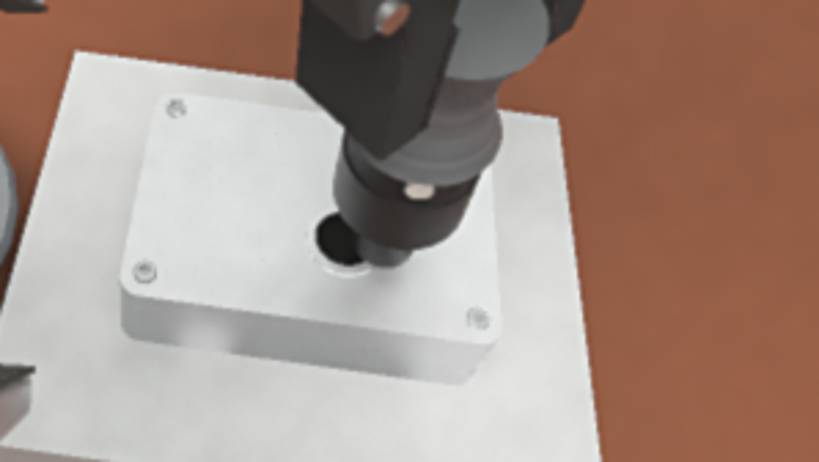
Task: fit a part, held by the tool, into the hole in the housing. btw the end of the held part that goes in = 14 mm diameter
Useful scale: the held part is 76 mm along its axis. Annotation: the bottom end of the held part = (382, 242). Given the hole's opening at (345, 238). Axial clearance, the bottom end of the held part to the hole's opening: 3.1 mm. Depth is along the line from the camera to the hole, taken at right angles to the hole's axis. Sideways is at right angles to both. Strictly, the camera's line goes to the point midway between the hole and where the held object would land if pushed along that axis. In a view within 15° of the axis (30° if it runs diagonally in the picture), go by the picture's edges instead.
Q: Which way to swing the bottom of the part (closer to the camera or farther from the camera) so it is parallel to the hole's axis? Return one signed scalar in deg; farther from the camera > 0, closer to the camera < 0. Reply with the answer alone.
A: 0
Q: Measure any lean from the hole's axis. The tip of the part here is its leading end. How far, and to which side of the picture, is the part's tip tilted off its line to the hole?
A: 2° to the right
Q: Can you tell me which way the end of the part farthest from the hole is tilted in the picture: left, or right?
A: Left
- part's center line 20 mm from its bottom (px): (398, 193)
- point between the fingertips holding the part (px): (438, 53)
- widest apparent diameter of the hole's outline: 63 px
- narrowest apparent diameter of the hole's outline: 53 px
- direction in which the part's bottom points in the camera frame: [-0.05, 0.65, 0.76]
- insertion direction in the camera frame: [-0.08, 0.63, 0.77]
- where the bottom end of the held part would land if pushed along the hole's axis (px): (380, 249)
